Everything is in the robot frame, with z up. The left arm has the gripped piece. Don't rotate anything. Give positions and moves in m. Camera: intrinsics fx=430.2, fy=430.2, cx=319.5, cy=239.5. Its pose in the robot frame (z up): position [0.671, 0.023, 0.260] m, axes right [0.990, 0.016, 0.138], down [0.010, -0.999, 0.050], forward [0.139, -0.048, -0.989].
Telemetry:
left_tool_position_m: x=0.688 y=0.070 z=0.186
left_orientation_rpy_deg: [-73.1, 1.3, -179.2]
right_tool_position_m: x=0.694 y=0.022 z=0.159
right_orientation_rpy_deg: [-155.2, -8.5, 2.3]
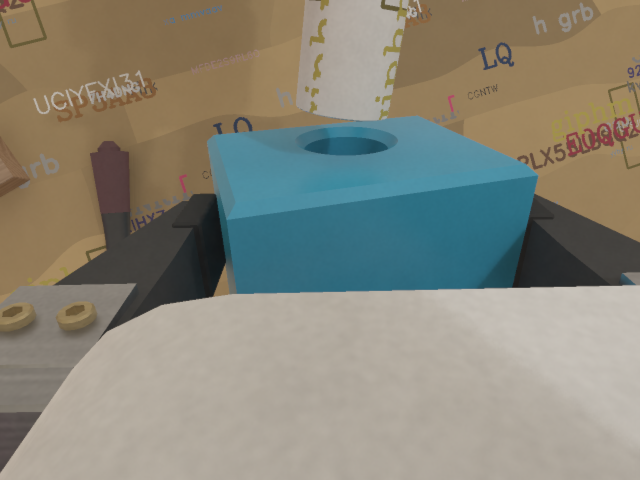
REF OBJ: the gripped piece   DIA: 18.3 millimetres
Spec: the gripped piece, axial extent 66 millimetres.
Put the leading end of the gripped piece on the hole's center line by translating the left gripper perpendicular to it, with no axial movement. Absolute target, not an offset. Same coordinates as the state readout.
x=0.690 y=0.074 z=0.179
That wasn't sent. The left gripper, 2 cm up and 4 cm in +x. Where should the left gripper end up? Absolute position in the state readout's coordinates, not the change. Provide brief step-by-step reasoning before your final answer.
Now at x=0.688 y=0.070 z=0.186
Move by x=0.040 y=0.000 z=0.020
x: 0.688 + 0.040 = 0.728
y: 0.070 + 0.000 = 0.070
z: 0.186 + 0.020 = 0.206
Final answer: x=0.728 y=0.070 z=0.206
